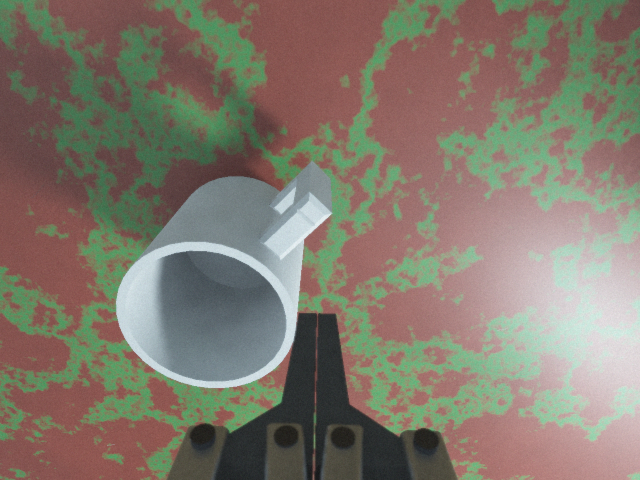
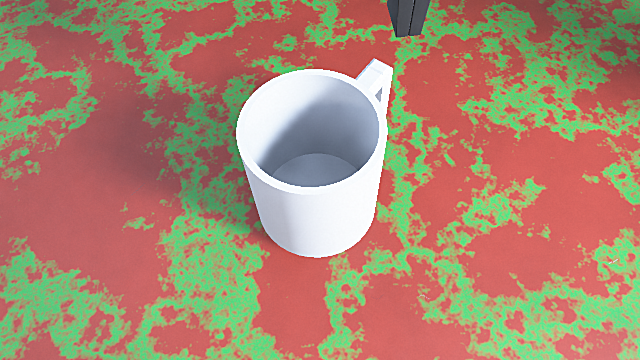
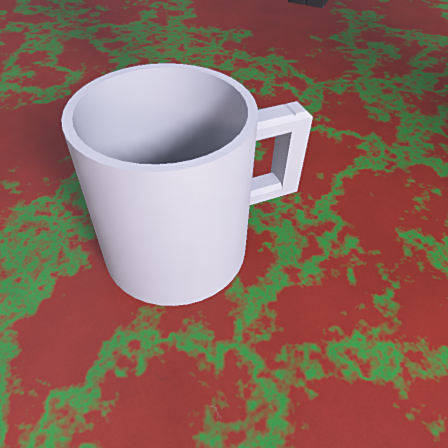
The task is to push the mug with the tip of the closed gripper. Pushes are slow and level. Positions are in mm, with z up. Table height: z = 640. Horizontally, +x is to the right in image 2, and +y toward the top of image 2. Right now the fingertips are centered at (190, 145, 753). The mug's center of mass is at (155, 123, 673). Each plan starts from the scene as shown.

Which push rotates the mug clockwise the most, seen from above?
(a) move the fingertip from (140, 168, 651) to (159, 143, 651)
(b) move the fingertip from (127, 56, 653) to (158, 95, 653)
(a)

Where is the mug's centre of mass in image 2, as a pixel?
(321, 166)

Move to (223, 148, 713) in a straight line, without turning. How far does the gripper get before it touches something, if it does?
All the way

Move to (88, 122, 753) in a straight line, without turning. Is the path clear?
Yes
